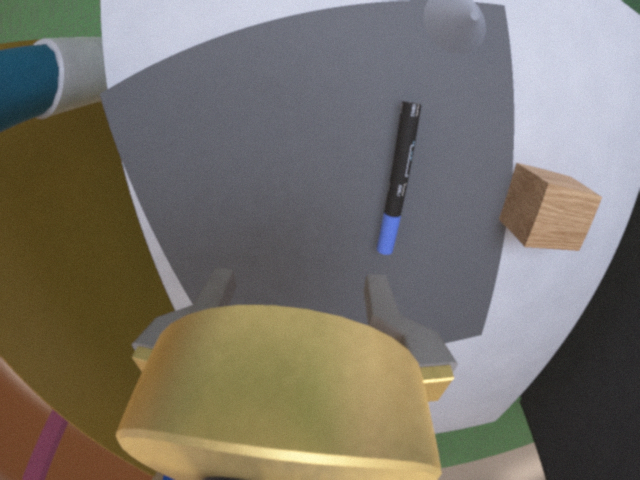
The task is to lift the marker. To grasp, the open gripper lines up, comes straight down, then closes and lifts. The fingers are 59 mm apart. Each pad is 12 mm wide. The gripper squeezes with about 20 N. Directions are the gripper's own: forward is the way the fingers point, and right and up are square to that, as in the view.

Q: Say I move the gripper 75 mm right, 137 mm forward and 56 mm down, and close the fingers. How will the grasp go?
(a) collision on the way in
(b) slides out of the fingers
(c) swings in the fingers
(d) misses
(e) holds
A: e

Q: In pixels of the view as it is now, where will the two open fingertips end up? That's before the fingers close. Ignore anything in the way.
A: [360, 235] and [419, 237]

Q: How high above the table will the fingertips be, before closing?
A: 5 mm

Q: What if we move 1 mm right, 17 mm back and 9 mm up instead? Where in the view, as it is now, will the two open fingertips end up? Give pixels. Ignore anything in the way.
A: [222, 289] and [373, 296]

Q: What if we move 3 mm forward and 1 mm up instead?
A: [235, 273] and [363, 278]

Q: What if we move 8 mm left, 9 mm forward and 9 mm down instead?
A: [227, 281] and [344, 287]

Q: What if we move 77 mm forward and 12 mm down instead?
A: [266, 222] and [351, 224]

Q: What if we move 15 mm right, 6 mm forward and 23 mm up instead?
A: [265, 231] and [404, 236]

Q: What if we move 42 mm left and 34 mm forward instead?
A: [183, 237] and [281, 241]

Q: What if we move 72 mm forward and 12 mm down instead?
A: [265, 225] and [351, 228]
